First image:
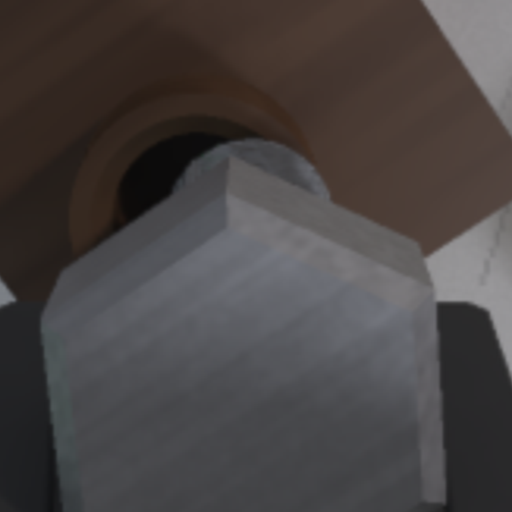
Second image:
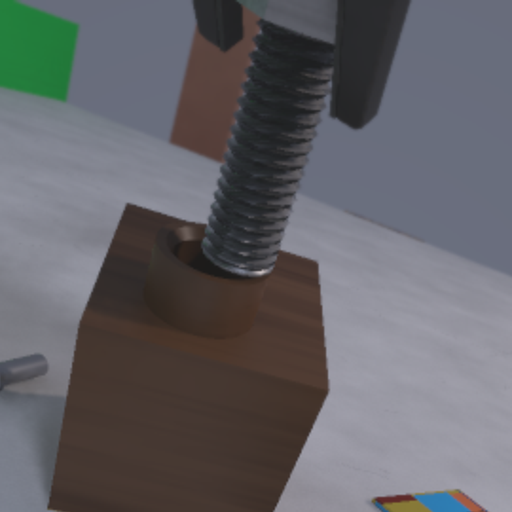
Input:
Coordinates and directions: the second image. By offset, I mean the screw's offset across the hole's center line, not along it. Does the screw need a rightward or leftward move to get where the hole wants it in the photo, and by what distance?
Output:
Leftward, 4.8 mm

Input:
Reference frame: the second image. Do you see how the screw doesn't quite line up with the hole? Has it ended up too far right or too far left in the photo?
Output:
It's ended up too far right.

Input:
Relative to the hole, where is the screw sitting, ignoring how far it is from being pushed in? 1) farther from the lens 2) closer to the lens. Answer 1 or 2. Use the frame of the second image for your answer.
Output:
2
